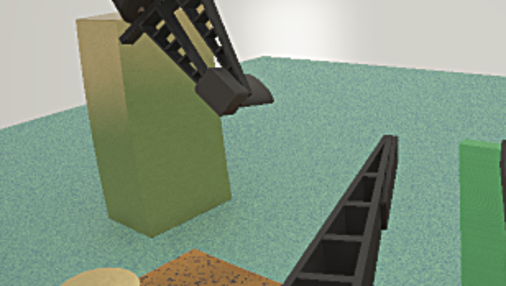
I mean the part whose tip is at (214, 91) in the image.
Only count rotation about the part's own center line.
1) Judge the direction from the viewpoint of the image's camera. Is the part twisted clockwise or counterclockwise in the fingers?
Counterclockwise
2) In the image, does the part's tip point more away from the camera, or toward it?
Toward
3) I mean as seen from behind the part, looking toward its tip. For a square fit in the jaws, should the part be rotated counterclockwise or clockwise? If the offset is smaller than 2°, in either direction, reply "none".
Counterclockwise
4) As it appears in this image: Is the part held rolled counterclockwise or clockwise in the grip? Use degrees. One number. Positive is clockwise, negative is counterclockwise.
-11
